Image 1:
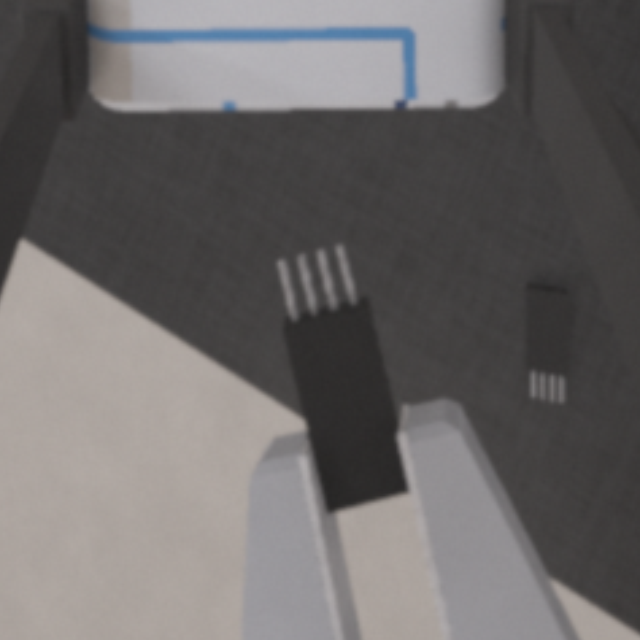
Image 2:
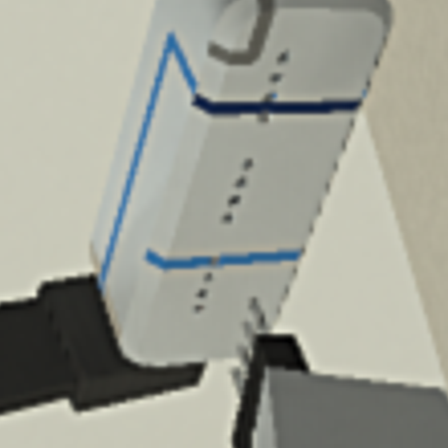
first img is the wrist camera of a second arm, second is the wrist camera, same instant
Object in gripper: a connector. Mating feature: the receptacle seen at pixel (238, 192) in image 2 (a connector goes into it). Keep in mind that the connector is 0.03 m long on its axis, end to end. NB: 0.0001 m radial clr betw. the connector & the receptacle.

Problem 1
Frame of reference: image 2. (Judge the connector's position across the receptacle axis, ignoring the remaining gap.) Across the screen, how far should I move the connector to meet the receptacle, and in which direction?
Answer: 5.3 mm to the right
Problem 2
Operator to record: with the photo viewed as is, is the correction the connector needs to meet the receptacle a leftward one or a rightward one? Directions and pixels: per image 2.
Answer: Rightward
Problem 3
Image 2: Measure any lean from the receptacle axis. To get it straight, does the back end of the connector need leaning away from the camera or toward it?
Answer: Away from the camera
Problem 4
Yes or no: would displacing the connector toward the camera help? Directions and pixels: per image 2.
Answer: No
